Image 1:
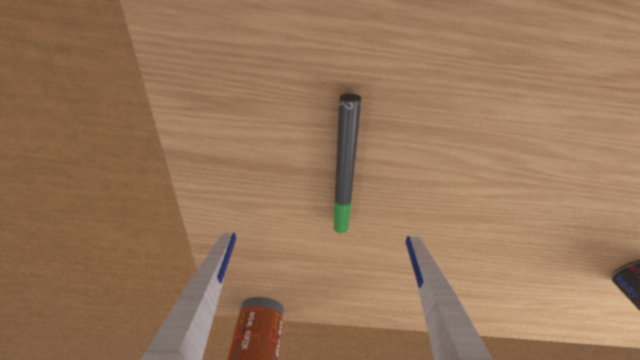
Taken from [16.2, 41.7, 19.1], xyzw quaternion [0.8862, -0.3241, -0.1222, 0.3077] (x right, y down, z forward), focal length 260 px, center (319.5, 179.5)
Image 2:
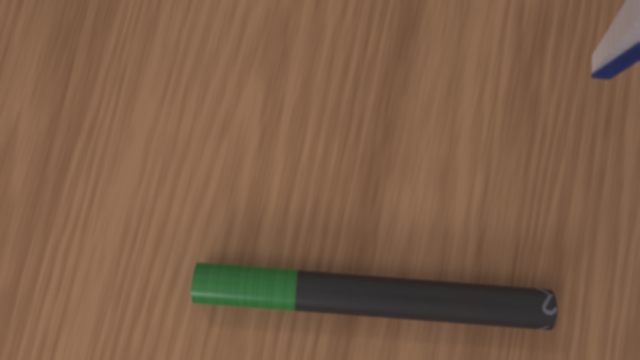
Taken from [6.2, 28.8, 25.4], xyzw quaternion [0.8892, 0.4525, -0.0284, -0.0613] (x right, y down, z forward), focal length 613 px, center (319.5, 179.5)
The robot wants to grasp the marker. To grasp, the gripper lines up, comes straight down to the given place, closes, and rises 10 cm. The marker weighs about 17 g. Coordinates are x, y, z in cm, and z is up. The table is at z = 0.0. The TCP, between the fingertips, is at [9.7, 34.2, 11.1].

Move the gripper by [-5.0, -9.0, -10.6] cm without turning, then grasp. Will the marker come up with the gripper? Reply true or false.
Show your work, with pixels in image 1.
Open fingertips: [302, 217] and [380, 219]
Their height above the table: 0.5 cm
Way in: clear.
The fingers overlap it by 1.1 cm from their tips.
Width at the pads: 1.5 cm
Once gripped, the pads press on it head-on.
Weight: about 17 g
Center of mass: [344, 175], 5.9 cm horizontally from the middle of where it's gripped
The pads can hold that.
Answer: true

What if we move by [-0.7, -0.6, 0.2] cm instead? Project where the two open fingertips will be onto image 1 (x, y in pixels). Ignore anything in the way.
[236, 249] and [400, 252]

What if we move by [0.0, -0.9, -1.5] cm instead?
[256, 222] and [407, 225]

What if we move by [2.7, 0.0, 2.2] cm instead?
[264, 253] and [485, 258]

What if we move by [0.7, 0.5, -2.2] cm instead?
[248, 192] and [403, 195]

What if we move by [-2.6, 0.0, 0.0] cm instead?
[204, 255] and [360, 259]

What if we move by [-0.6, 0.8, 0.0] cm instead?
[214, 231] and [386, 234]

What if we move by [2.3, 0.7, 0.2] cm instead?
[255, 208] and [448, 211]
